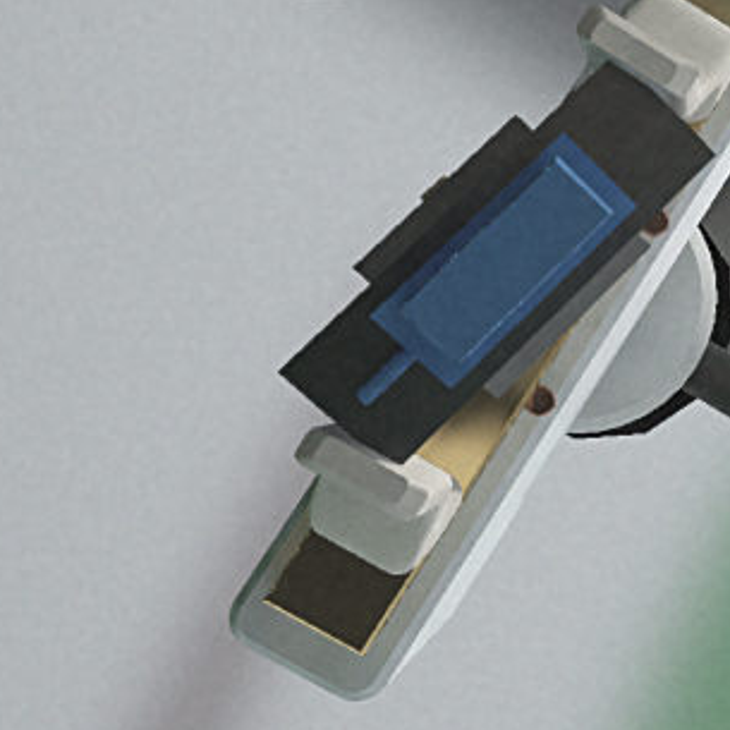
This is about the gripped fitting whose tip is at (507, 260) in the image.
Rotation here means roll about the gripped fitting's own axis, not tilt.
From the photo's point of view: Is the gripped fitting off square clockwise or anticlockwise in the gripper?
clockwise
